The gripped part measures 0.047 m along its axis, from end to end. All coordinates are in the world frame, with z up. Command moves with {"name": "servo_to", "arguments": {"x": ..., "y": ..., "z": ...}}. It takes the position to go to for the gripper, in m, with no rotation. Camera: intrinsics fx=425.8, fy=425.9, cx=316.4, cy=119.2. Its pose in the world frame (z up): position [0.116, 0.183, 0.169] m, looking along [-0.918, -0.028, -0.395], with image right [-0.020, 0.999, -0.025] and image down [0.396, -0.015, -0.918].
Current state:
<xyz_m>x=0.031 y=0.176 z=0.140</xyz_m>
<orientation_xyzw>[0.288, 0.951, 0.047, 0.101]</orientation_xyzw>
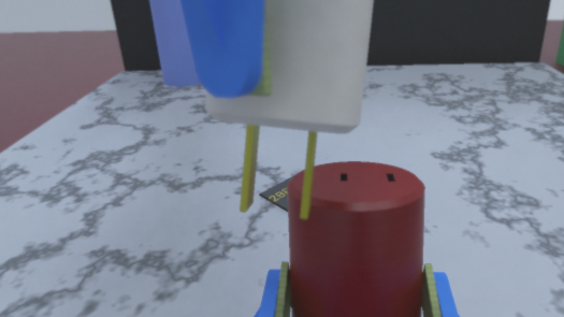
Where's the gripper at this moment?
x=0.031 y=0.176 z=0.140
